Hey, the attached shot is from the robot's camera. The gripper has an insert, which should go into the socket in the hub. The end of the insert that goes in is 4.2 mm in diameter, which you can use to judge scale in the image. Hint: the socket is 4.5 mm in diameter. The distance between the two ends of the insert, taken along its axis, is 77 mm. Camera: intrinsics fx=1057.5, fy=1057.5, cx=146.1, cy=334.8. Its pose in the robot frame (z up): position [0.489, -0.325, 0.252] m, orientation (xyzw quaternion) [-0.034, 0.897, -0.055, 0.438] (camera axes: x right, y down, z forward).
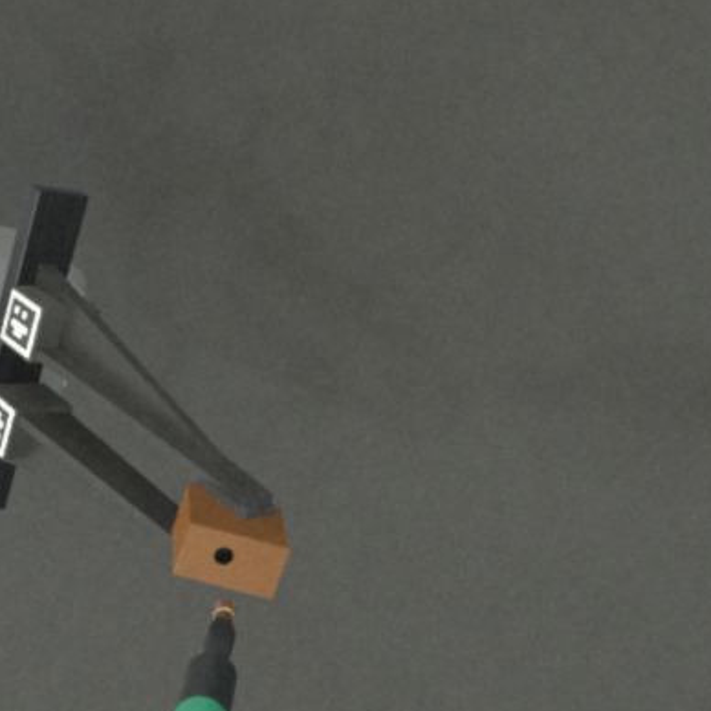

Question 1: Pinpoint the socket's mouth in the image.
(223, 556)

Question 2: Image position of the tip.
(226, 607)

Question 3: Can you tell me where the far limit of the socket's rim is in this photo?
(224, 565)

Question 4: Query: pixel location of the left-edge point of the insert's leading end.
(215, 607)

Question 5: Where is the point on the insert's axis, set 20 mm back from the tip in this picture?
(213, 664)

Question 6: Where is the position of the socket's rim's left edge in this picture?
(213, 557)

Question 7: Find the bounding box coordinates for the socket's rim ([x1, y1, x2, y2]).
[213, 547, 233, 565]

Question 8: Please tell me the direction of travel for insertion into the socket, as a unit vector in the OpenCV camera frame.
[0.01, -0.30, 0.95]

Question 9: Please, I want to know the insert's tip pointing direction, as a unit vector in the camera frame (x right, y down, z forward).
[0.19, -0.27, 0.94]

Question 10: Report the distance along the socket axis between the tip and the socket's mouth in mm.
26 mm

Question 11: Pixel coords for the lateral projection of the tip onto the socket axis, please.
(231, 621)

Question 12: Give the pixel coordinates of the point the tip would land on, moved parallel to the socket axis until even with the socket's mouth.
(219, 543)

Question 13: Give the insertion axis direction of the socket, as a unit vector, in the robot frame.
[0.75, -0.37, -0.55]

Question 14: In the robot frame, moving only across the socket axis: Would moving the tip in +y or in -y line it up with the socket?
+y

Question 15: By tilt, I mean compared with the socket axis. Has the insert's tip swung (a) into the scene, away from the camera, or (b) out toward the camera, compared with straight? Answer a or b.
a

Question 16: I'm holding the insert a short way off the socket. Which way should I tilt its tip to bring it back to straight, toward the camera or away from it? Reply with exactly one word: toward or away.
toward

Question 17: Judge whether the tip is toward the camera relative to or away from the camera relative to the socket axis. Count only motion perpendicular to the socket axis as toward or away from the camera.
Toward

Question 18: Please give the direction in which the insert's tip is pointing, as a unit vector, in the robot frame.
[0.64, -0.36, -0.69]
